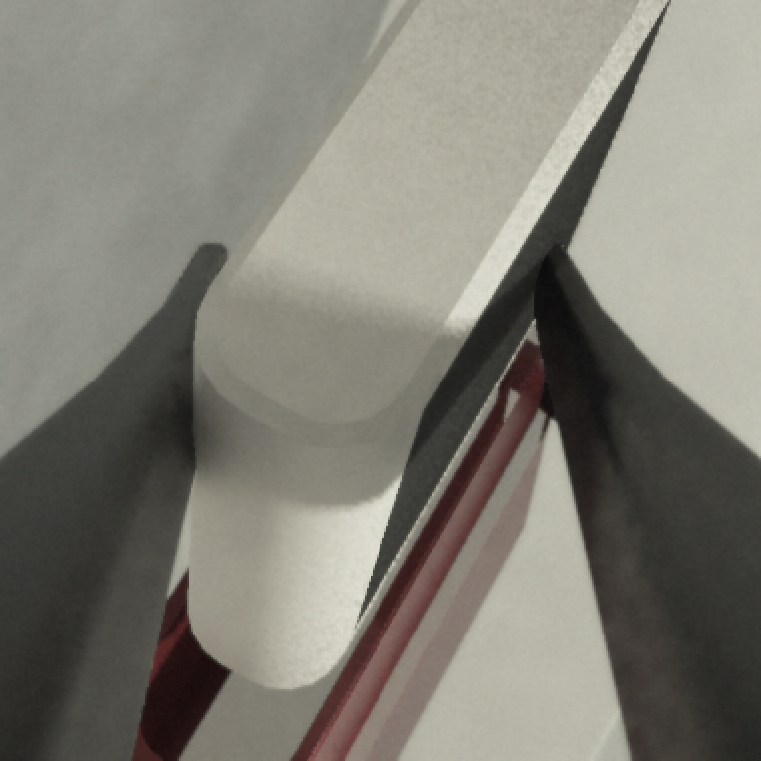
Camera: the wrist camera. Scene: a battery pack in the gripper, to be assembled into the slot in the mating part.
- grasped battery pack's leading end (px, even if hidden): (380, 433)
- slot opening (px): (335, 516)
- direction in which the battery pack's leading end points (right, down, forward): [-0.10, 0.46, 0.88]
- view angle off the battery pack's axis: 22°
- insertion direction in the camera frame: [-0.02, 0.50, 0.87]
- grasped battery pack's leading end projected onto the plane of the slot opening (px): (380, 441)
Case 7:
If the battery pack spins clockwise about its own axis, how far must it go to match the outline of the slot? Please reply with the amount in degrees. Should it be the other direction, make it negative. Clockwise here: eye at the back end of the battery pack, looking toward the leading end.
0
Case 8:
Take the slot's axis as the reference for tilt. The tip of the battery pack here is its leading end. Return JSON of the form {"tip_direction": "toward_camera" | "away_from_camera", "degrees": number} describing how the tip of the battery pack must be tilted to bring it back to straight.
{"tip_direction": "toward_camera", "degrees": 2}
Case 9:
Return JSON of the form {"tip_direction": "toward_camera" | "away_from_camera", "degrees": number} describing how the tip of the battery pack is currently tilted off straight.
{"tip_direction": "away_from_camera", "degrees": 2}
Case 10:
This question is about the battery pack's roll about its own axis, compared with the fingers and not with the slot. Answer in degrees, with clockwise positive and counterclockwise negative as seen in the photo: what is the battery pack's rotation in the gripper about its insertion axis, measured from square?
+29°
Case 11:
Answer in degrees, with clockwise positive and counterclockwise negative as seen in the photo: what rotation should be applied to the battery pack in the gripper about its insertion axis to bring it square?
-29°
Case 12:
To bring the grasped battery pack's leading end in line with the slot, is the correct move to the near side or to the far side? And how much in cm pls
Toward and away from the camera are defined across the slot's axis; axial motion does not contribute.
0.73 cm to the near side
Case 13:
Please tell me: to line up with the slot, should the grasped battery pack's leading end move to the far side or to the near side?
near side
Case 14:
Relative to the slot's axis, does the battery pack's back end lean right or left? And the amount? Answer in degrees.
5° right
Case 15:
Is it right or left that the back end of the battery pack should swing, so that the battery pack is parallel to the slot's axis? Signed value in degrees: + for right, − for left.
-5
